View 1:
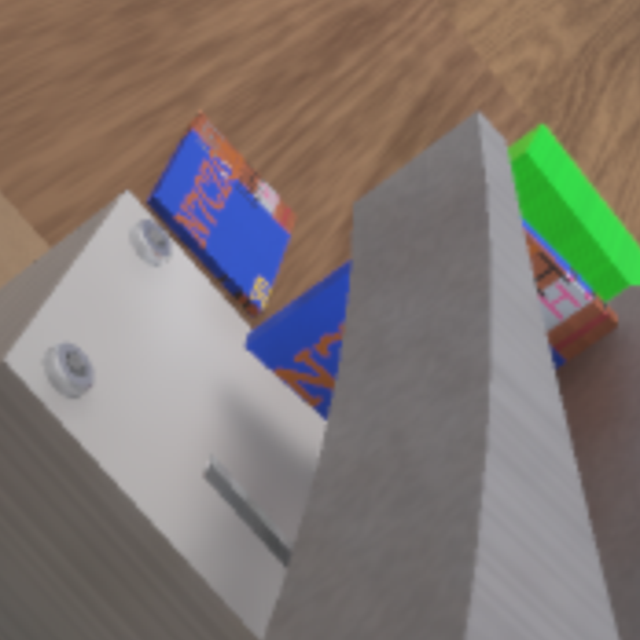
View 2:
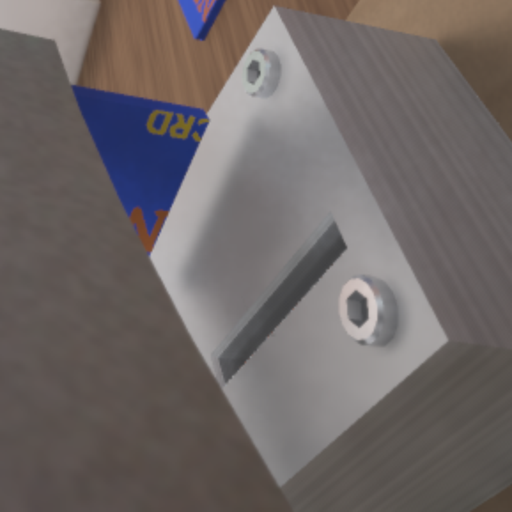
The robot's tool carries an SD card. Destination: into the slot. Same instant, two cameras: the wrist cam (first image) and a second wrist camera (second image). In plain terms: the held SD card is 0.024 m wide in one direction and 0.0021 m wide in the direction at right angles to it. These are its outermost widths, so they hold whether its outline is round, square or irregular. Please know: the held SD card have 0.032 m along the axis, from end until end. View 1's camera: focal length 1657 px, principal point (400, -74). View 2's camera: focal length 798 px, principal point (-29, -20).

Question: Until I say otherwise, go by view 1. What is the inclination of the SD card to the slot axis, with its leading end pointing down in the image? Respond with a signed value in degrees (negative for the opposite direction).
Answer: 0

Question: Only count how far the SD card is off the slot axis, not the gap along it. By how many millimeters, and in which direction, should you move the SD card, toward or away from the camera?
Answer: 14 mm toward the camera

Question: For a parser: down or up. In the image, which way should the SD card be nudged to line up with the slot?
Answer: down

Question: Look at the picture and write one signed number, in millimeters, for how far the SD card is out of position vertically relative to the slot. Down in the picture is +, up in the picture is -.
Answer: -11 mm

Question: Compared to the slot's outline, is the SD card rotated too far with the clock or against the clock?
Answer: against

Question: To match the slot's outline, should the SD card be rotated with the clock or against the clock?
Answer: with

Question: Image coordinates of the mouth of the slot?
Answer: (290, 557)

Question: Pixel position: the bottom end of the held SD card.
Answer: (318, 409)

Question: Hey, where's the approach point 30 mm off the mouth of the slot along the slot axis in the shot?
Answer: (523, 399)

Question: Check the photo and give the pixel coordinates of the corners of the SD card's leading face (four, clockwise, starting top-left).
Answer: (244, 335), (390, 467), (390, 480), (243, 348)

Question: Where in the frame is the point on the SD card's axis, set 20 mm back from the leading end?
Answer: (460, 310)

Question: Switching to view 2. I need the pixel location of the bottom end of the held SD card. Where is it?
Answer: (171, 197)

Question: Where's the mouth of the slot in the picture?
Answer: (271, 307)

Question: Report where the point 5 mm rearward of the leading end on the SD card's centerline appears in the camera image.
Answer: (132, 191)

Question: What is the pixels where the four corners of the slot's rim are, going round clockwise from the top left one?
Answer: (329, 219), (342, 246), (220, 384), (213, 357)

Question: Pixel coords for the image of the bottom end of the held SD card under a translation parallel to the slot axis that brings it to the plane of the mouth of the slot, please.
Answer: (205, 203)

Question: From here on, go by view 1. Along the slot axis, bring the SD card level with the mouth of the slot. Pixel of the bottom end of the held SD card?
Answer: (288, 430)
